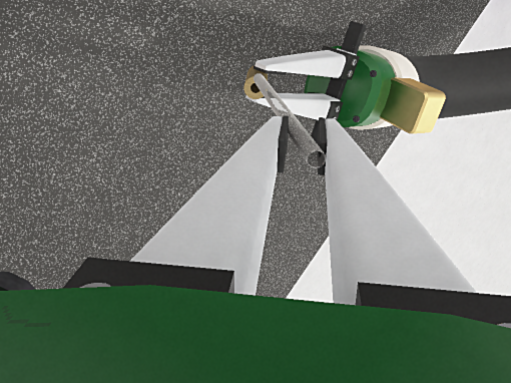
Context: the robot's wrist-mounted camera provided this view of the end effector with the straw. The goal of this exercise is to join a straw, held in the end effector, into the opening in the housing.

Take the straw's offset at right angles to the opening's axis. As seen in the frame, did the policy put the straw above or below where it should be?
Above

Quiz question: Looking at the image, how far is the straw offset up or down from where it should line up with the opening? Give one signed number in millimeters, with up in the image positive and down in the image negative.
+11.0 mm

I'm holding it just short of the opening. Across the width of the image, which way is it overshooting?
To the right.

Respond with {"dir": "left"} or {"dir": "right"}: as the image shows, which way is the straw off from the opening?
{"dir": "right"}

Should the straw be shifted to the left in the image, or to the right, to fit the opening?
It should be shifted to the left.

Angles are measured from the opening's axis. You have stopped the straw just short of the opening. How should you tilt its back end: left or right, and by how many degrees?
Left, 9°

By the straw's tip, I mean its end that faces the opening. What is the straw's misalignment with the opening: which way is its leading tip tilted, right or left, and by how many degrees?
Left, 9 degrees
